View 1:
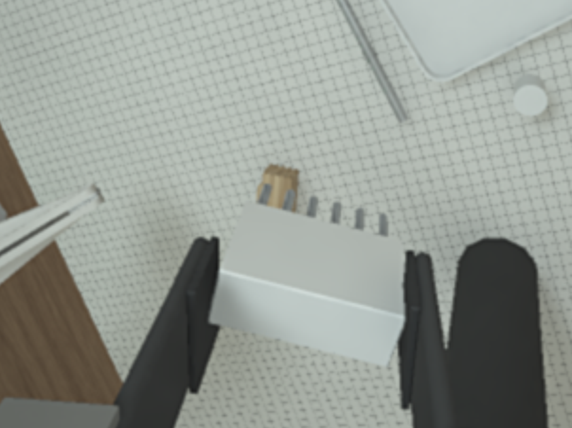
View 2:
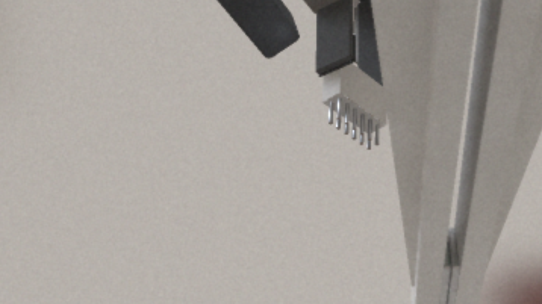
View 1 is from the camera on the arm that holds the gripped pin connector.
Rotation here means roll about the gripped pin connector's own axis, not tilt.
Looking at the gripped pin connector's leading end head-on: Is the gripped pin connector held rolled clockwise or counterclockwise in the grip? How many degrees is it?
Counterclockwise, 12°
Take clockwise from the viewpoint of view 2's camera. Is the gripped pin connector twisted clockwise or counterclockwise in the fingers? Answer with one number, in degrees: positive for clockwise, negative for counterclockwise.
-12
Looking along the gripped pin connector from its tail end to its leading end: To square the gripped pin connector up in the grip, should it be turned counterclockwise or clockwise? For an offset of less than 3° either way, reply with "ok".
Counterclockwise
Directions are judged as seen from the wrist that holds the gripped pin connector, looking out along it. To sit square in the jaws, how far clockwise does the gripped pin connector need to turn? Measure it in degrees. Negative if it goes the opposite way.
-12
